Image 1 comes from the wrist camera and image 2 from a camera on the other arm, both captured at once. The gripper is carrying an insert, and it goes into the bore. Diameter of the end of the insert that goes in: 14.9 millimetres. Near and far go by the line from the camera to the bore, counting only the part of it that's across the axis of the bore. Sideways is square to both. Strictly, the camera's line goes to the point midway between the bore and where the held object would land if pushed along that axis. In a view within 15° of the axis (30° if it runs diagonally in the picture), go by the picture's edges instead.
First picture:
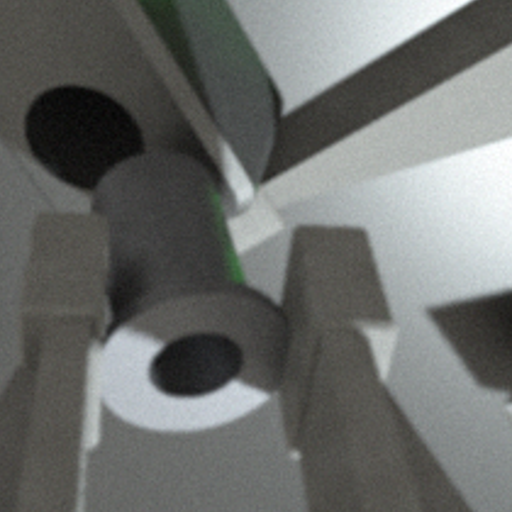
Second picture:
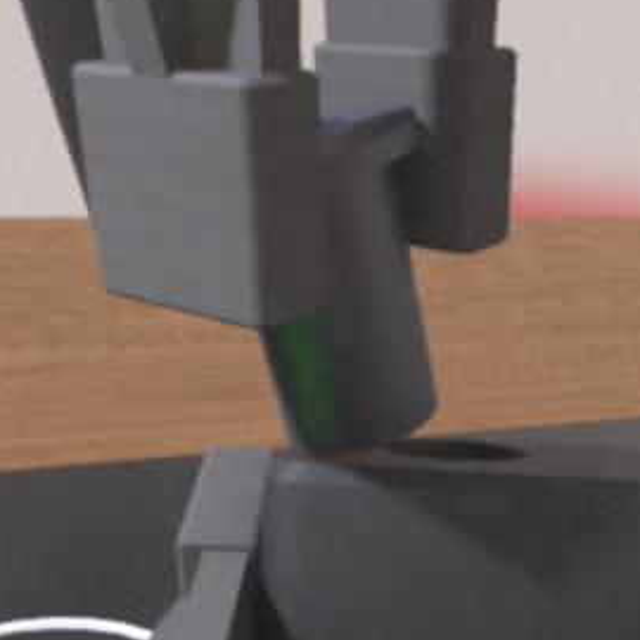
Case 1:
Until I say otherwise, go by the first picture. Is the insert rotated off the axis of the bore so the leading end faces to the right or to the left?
Left
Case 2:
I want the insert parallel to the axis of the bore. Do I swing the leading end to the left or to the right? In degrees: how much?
23° right
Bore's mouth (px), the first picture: [83, 140]
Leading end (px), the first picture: [153, 203]
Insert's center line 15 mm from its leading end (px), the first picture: [176, 291]
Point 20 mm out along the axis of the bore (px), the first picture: [24, 246]
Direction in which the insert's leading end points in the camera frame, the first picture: [-0.14, -0.69, 0.71]
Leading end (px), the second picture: [362, 414]
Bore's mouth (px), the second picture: [452, 449]
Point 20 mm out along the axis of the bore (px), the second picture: [465, 247]
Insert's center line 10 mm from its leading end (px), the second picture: [338, 316]
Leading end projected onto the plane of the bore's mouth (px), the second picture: [360, 452]
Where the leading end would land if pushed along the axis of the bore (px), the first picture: [161, 184]
